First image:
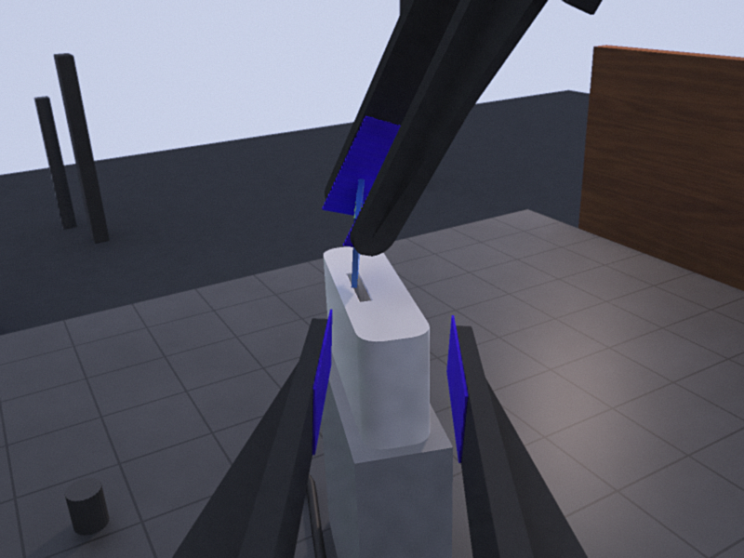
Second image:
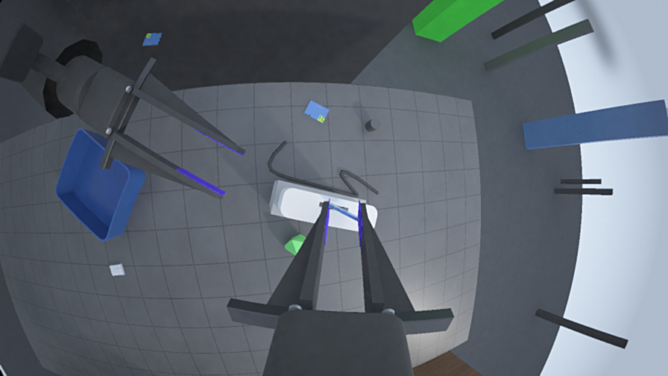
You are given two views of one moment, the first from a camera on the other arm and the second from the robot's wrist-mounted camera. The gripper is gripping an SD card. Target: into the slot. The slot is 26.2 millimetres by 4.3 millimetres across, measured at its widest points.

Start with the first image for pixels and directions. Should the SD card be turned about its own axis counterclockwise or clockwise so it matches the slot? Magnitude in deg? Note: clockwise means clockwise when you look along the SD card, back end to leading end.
counterclockwise, 15 degrees
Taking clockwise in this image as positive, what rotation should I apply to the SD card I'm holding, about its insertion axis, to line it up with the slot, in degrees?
-15°
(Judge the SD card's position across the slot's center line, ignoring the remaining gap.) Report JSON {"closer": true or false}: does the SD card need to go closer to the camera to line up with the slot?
{"closer": true}
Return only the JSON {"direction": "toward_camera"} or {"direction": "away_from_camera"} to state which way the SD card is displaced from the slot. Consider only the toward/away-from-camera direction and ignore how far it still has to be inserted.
{"direction": "away_from_camera"}
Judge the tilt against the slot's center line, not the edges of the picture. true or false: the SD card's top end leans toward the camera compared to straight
true
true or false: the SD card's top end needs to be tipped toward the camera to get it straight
false
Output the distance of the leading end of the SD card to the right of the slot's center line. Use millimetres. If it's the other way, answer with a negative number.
-0.6
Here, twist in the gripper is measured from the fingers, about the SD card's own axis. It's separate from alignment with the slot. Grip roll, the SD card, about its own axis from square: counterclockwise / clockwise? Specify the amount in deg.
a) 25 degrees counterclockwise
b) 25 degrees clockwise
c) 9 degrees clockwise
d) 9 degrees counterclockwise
b
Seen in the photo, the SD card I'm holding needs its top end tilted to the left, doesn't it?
Yes
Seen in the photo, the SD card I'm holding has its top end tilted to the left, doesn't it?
No
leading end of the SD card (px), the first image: (356, 267)
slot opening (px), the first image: (358, 286)
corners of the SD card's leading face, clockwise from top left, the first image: (355, 247), (360, 247), (356, 288), (351, 288)
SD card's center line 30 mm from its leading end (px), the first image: (359, 202)
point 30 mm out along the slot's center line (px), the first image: (355, 209)
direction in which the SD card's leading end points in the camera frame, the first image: [-0.05, 0.75, 0.66]
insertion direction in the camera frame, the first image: [0.04, 0.92, 0.40]
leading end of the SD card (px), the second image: (343, 210)
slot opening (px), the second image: (333, 207)
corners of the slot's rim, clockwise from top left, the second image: (319, 201), (348, 207), (347, 212), (318, 206)
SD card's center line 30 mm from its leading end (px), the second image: (343, 212)
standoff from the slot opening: 4.8 mm
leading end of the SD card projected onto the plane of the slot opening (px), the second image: (341, 209)
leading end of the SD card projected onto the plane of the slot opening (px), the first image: (356, 278)
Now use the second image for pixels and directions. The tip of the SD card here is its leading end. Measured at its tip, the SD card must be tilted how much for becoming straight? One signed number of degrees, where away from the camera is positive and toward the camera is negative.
-18°
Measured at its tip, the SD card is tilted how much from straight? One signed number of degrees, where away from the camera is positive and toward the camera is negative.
+18°
